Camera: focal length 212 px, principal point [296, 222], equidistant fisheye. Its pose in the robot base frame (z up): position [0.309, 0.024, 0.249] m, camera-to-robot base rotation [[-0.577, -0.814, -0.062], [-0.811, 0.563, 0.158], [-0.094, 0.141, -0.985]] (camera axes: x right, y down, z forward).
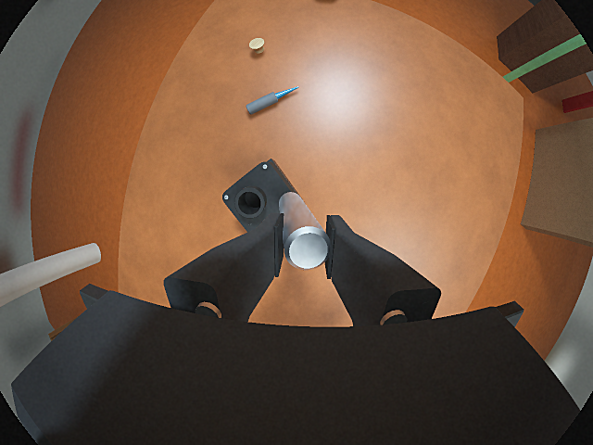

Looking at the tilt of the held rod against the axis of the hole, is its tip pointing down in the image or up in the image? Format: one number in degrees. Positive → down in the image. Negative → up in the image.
0
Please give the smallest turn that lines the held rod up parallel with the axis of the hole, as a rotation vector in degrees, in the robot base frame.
[-4, 3, -1]
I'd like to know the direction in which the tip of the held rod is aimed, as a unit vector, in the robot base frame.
[0.23, 0.07, -0.97]
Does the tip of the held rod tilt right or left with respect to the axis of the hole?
Left
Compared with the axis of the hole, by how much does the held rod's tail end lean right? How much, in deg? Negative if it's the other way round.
5
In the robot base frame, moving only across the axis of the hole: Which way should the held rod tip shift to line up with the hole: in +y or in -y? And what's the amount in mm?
29.8 mm +y
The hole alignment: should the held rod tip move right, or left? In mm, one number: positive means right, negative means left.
-36.5
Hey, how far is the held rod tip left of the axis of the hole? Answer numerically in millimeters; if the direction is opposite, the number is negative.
-36.5
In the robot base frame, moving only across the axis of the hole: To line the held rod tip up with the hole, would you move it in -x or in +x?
+x
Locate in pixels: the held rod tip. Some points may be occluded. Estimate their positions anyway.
[290, 203]
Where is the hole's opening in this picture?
[249, 203]
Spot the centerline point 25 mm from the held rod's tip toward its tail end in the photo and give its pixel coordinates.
[293, 209]
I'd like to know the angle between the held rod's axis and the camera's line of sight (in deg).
12
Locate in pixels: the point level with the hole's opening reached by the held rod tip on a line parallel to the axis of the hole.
[290, 202]
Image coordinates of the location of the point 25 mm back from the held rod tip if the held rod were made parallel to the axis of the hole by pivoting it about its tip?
[290, 209]
